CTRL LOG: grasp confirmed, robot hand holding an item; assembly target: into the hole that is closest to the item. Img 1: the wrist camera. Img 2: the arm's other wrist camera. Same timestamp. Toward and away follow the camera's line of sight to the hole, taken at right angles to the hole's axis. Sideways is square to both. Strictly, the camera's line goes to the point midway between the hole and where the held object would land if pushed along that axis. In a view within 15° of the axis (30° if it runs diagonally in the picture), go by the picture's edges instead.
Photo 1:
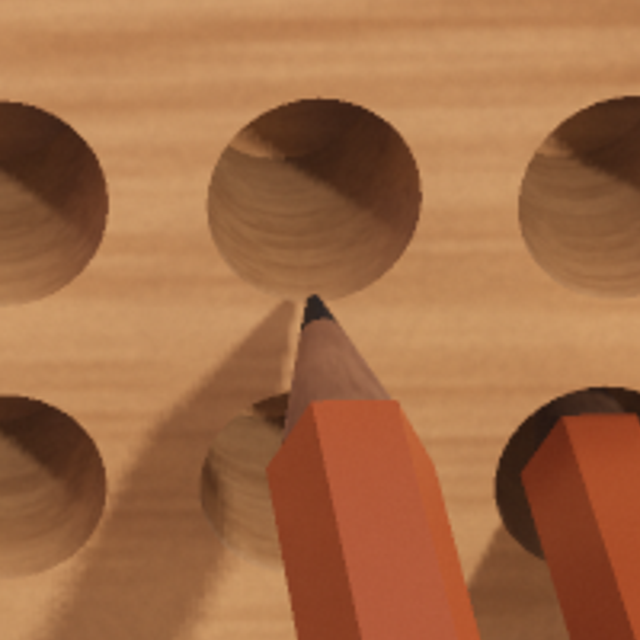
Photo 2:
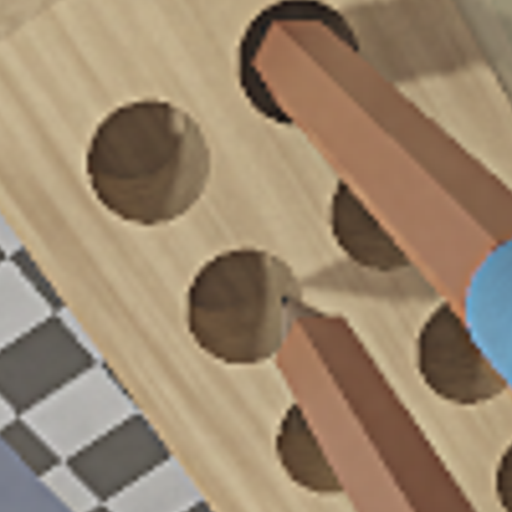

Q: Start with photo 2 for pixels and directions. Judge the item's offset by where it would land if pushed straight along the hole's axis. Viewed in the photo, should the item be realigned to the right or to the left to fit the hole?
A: Left
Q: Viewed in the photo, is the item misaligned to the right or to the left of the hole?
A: Right
